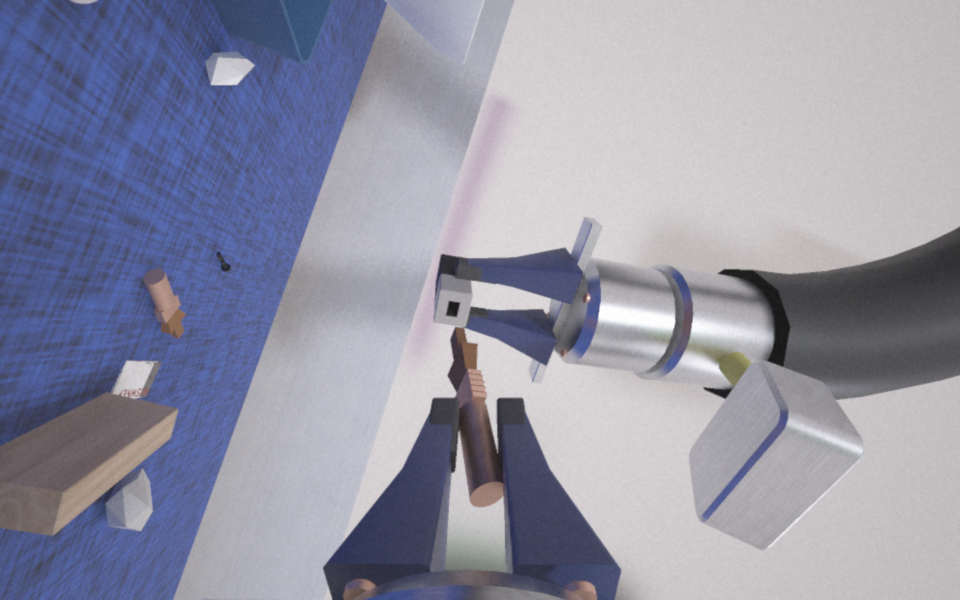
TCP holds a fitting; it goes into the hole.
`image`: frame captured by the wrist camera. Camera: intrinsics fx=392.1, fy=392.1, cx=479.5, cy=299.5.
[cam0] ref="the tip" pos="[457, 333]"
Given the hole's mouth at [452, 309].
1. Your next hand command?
Tilt the fitting's back end 5.8° to the left and 5.6° toward the viewer, pivoting on its tip. Turn it 6.3° anticlockwise, as seen from its back end. Shift the fitting 0.0015 m to the left and 0.0068 m away from the viewer. Then slide it straight in.
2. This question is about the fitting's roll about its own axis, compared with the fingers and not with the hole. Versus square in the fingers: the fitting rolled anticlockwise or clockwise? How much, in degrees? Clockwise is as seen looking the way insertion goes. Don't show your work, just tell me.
Clockwise, 20.6°
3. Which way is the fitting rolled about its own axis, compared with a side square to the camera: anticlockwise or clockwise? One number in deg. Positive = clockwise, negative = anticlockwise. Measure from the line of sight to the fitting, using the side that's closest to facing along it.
26.0
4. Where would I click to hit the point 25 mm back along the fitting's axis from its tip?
[465, 379]
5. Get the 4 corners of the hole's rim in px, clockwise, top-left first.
[449, 301], [459, 302], [456, 316], [446, 315]
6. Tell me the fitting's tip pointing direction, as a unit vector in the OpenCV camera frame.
[-0.17, -0.58, 0.80]
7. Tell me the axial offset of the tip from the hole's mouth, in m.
0.0298 m
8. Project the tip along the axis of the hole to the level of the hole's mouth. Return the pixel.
[455, 296]
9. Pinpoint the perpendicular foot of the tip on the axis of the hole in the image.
[453, 347]
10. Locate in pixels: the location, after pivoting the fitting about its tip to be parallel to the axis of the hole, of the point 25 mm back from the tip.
[458, 374]
